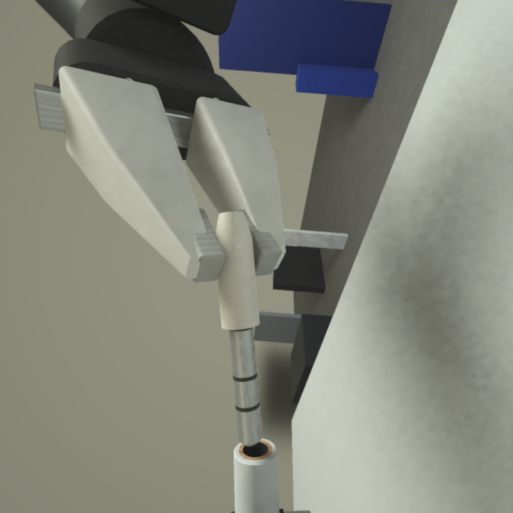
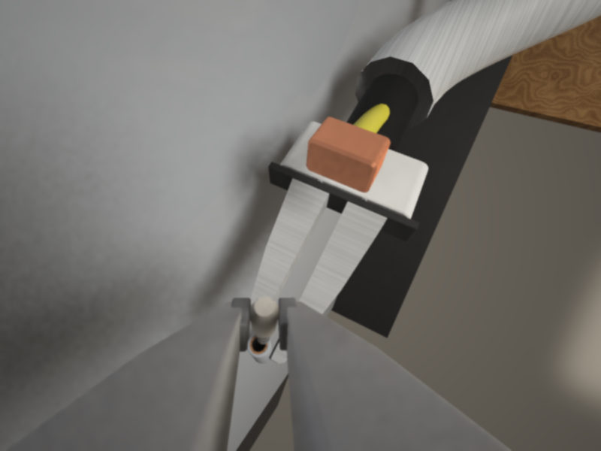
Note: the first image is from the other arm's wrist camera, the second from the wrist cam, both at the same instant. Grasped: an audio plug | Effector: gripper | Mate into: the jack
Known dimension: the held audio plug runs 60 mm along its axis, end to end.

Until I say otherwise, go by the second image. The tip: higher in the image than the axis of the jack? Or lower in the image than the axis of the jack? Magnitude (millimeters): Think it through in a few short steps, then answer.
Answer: Tip at (263, 337), jack at (258, 344)
Gap along the axis ≈ 4.2 mm
Pushed straight in, it lands at (264, 339)
Its miss has a component of 5.4 px toward the top of the picture
Scale that way ≈ 2.12 px/mm
Offset = 5.4 / 2.12 = 2.5 mm
Answer: 2.5 mm higher
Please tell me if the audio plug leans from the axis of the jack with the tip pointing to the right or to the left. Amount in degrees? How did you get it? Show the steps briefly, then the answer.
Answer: Tip at (263, 337)
50 mm back along its center line: (264, 313)
If it were straight, that would be at (255, 313)
The difference has a component of 9.2 px to the right
At about 2.86 px/mm, that's 9.2 / 2.86 = 3.2 mm
Its rear end leans asin(3.2 / 50) = 4° that way, so its tip points to the left
Answer: 4° left
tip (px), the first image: (250, 440)
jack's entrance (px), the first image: (255, 449)
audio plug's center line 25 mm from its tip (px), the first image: (242, 344)
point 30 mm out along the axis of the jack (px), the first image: (252, 337)
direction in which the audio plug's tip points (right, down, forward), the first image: [0.09, 1.00, -0.03]
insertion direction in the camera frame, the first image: [0.03, 1.00, -0.07]
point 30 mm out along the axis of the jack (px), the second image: (253, 333)
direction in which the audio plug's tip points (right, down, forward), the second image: [-0.11, 0.51, 0.85]
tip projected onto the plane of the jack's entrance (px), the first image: (251, 457)
